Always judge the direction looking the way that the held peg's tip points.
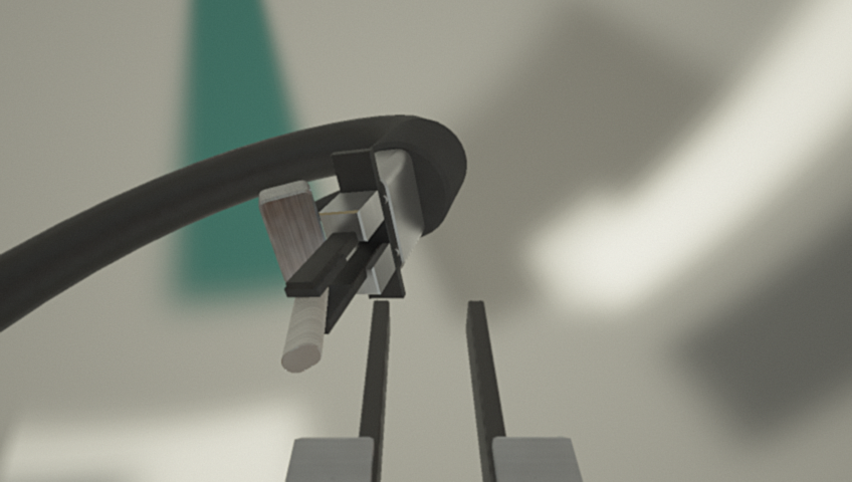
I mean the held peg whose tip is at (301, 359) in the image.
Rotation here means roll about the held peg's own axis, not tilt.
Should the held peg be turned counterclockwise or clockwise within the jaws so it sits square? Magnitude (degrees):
counterclockwise, 20 deg
